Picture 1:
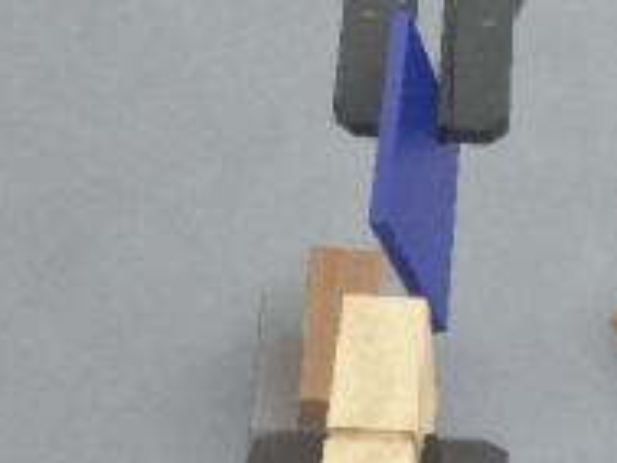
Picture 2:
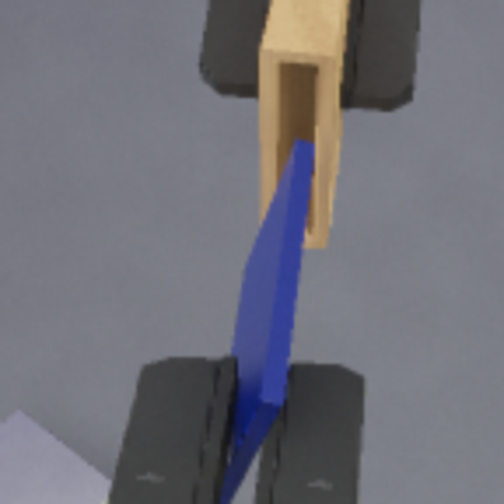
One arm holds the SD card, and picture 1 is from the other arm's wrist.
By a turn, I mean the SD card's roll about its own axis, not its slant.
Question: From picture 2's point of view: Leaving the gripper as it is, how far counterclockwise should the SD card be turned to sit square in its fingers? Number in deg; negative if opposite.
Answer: 16
